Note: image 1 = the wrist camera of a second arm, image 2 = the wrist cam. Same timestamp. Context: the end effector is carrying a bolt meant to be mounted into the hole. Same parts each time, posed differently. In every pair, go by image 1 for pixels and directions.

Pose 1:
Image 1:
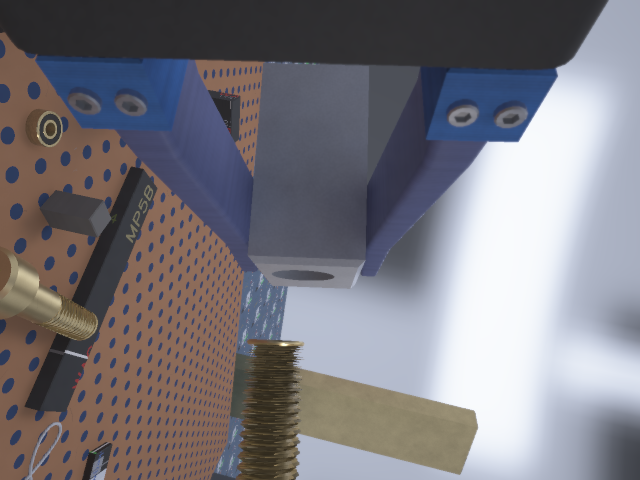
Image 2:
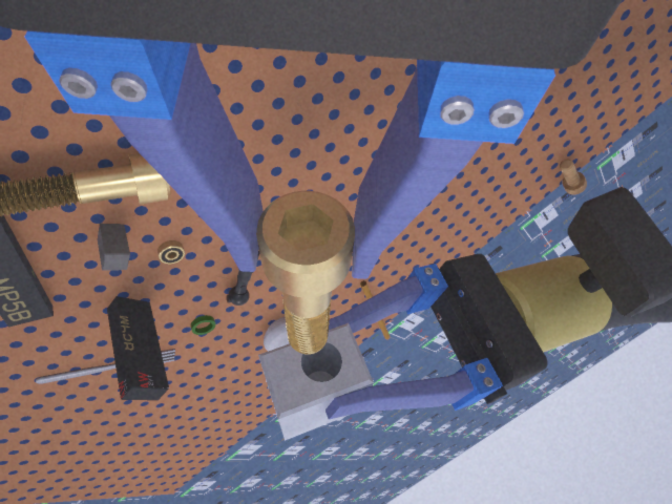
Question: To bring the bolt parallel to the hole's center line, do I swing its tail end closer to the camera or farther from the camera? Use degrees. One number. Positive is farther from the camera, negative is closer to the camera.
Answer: 0.0
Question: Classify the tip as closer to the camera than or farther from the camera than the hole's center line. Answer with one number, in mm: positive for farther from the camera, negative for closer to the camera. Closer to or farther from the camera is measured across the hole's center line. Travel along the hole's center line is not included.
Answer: 5

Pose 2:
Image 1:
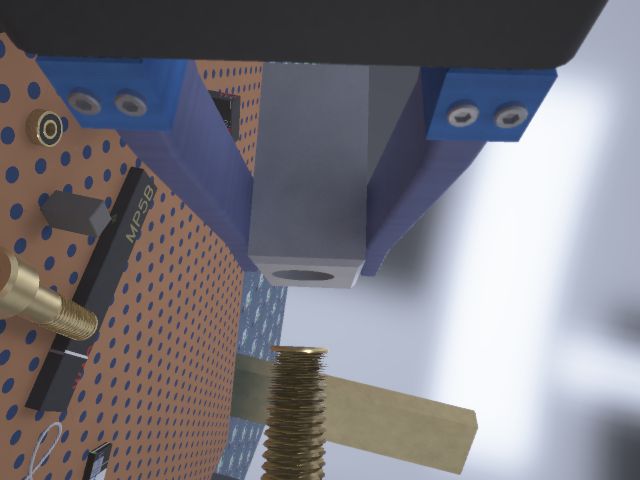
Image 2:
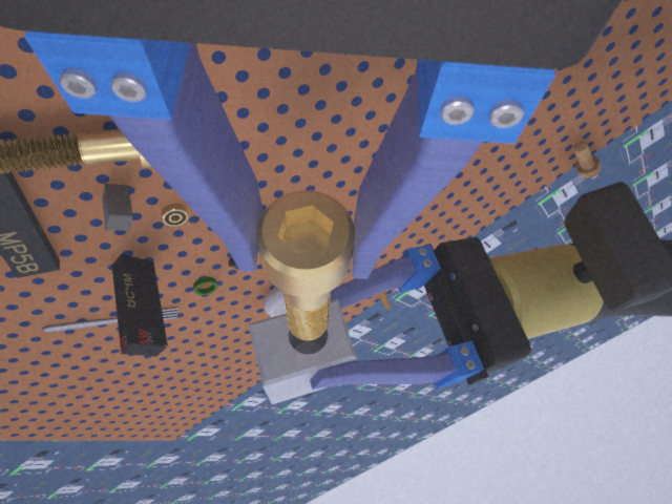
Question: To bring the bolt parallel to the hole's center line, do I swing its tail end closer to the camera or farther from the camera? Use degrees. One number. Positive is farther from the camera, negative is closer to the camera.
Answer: 0.0
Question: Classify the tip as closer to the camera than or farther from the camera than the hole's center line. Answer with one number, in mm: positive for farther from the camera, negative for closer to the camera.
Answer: 0

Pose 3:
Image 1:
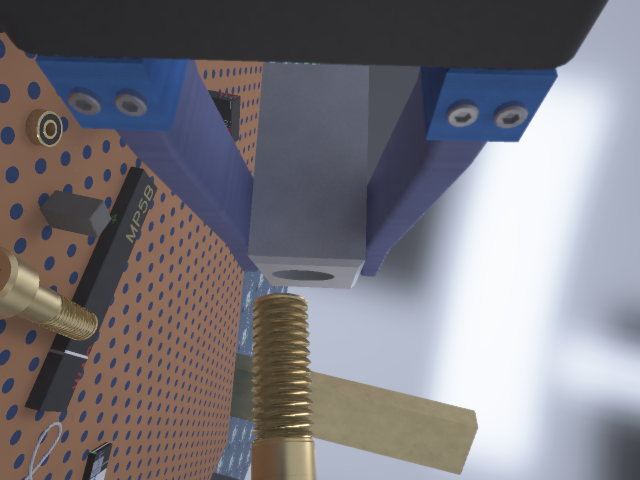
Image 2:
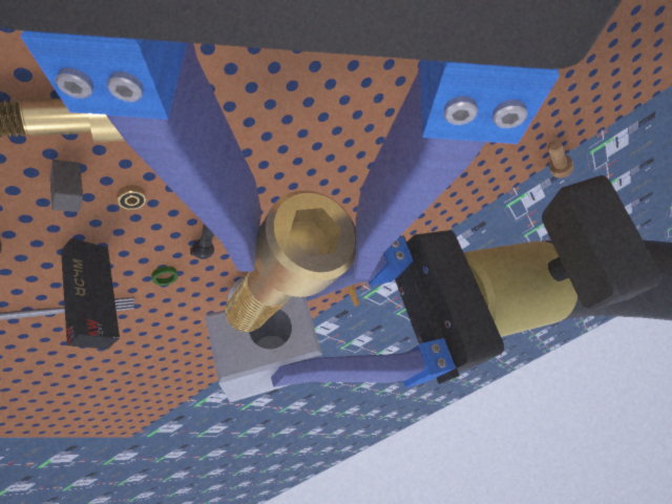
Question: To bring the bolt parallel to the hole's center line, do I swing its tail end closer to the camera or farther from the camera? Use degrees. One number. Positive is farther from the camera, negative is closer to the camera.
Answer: 15.5
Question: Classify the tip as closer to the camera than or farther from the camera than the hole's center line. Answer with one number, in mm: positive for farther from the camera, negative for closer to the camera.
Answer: 11
